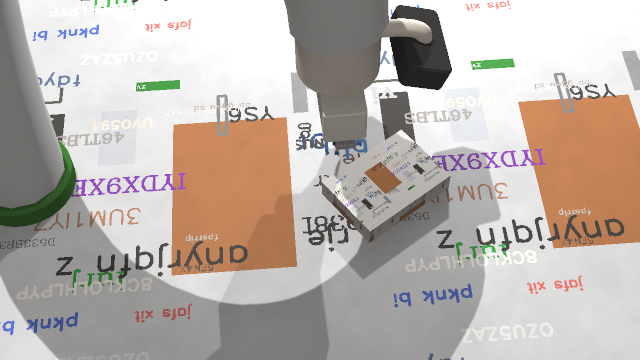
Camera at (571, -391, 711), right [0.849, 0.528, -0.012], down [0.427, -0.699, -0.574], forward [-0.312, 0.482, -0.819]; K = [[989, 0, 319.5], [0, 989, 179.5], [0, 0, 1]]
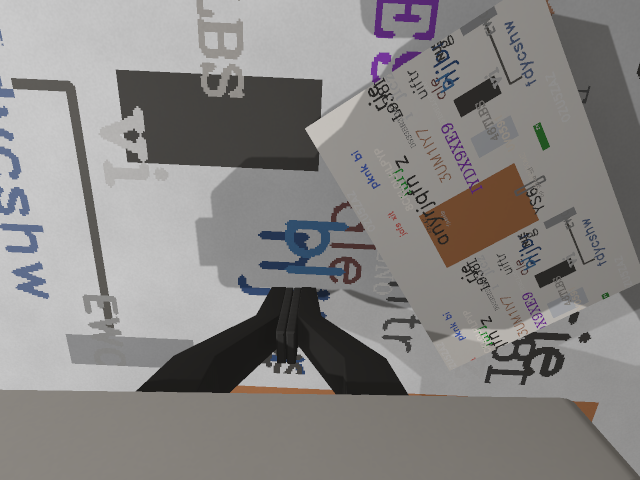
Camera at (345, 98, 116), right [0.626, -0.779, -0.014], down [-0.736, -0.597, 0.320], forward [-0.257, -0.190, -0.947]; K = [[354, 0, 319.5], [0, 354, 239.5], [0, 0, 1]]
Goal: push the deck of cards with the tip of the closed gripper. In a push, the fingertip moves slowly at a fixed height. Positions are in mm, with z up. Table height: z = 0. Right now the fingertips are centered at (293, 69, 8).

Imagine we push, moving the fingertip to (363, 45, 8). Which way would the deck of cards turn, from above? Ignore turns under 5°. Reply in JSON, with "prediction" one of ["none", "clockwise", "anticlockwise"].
{"prediction": "none"}

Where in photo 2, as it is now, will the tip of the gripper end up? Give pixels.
(494, 188)

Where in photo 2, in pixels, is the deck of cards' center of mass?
(473, 202)
